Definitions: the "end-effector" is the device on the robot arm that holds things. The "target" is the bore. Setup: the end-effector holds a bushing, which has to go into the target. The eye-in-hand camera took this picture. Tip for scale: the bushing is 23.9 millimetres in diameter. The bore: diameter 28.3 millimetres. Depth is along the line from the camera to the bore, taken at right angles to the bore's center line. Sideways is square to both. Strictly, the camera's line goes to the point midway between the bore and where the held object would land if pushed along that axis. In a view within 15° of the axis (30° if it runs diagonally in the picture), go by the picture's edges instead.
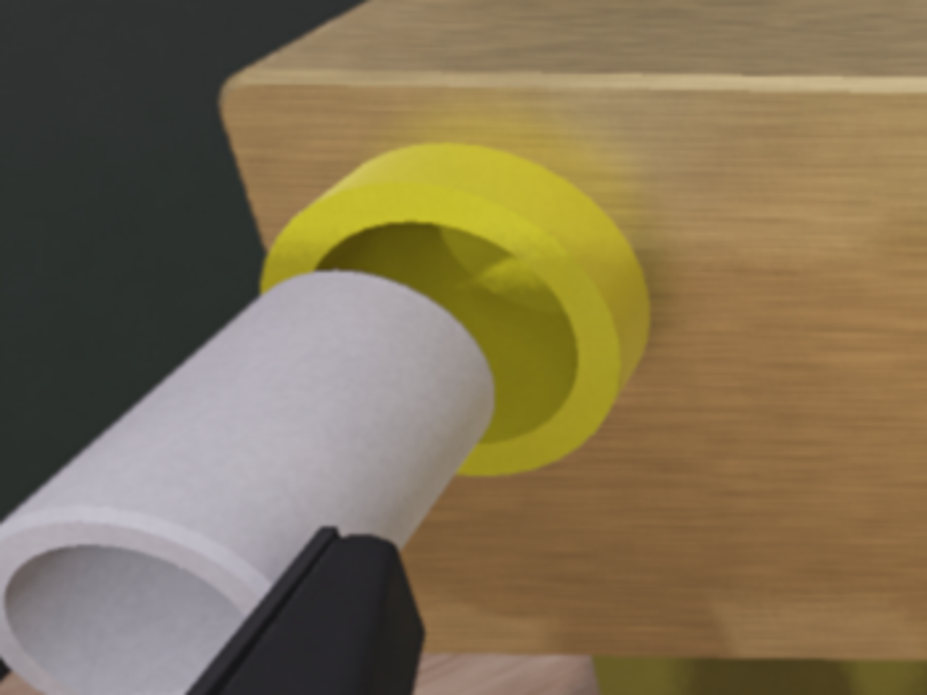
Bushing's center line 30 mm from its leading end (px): (146,622)
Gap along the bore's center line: 9.5 mm
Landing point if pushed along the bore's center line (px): (420,320)
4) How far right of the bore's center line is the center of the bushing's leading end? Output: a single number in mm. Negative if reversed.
-2.9
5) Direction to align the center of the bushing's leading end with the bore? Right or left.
Right
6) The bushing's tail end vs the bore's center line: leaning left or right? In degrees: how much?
Right, 1°
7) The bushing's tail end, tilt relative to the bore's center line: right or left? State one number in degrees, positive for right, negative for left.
1
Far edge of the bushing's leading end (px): (308,442)
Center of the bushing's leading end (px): (369,374)
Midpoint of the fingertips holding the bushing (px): (188,573)
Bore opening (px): (443,338)
